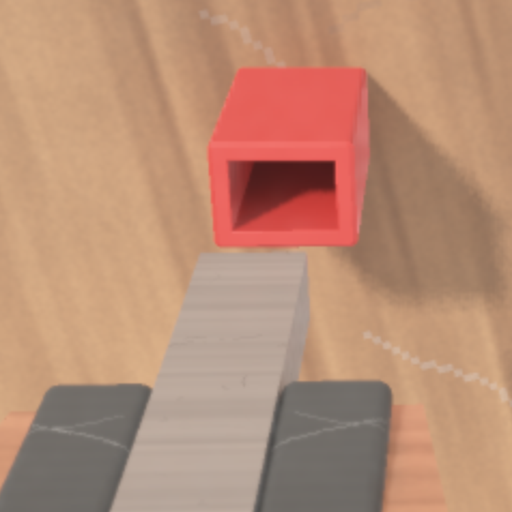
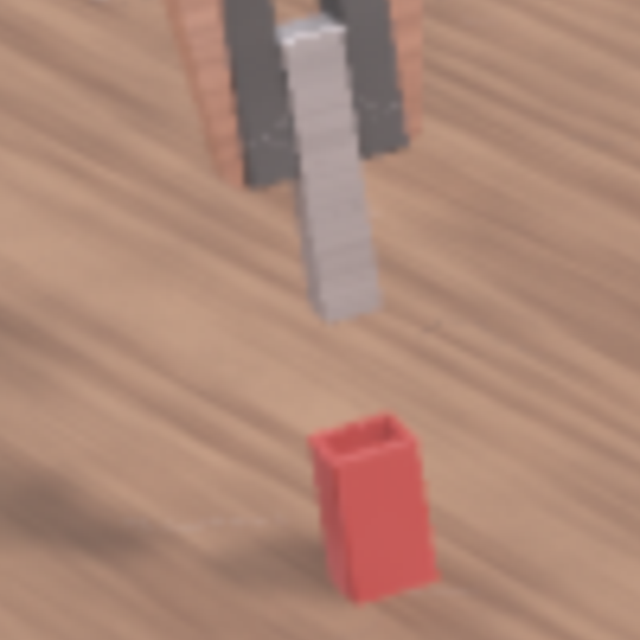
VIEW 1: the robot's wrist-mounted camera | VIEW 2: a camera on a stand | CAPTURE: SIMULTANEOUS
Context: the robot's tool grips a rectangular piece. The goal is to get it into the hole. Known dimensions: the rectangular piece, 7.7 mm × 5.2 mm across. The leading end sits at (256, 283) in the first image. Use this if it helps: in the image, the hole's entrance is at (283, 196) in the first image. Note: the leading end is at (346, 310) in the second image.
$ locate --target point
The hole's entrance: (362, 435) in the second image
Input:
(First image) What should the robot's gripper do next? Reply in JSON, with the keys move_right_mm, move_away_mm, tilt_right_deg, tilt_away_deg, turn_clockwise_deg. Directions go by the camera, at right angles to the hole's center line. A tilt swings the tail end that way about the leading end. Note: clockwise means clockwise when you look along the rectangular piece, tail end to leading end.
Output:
{"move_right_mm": 0.3, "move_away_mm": -0.1, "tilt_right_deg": 0, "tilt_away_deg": 0, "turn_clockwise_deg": 0}
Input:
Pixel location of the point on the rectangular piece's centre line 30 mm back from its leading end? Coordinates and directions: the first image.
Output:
(200, 495)
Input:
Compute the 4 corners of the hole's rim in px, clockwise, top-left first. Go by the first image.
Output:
(227, 161), (334, 160), (338, 230), (232, 231)
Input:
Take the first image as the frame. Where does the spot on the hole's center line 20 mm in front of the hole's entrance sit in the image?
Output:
(257, 296)
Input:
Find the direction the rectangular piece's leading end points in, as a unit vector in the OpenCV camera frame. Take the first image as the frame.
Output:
[-0.08, -0.41, 0.91]
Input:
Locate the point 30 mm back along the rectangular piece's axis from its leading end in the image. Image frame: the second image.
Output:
(313, 89)
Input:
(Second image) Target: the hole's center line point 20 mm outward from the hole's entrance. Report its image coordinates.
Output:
(341, 294)
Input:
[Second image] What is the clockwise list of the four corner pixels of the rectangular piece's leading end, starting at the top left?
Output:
(310, 310), (366, 294), (382, 309), (325, 326)
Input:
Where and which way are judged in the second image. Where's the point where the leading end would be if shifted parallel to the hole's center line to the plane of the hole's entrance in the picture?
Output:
(364, 435)
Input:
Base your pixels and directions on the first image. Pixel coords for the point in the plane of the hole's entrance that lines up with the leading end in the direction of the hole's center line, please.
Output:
(279, 196)
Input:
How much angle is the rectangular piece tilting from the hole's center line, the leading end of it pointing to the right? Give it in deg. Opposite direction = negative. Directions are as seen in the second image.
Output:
0
